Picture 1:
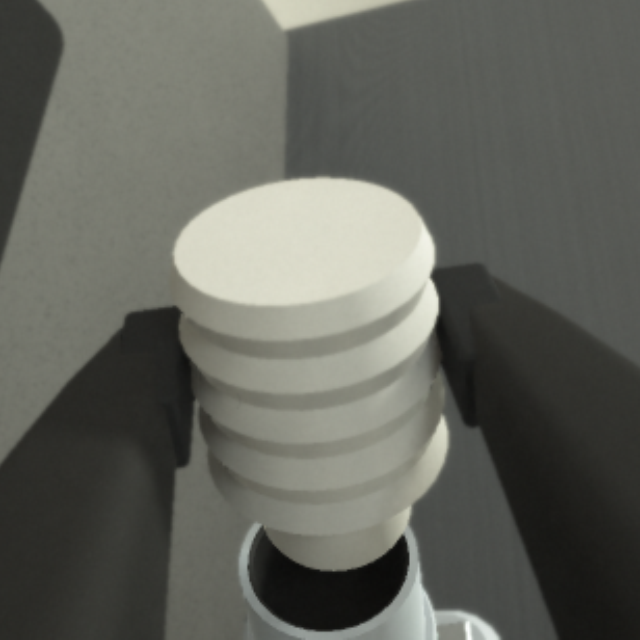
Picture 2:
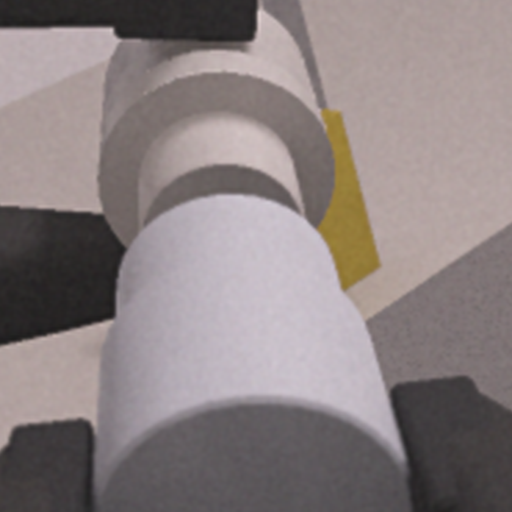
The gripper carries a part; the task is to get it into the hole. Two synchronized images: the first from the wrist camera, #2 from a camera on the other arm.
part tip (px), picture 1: [336, 508]
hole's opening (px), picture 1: [327, 555]
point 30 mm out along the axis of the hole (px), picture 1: [300, 378]
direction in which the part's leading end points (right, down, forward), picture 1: [0.14, 0.91, 0.39]
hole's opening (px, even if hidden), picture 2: [226, 289]
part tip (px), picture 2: [222, 234]
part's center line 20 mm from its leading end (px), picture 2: [213, 153]
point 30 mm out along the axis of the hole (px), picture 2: [211, 161]
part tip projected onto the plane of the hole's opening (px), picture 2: [227, 274]
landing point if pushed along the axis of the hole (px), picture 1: [342, 553]

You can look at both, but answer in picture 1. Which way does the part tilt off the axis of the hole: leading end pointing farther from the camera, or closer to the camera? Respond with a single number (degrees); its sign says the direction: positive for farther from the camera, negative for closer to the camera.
0

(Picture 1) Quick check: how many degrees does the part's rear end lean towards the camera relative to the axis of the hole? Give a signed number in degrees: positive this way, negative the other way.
0
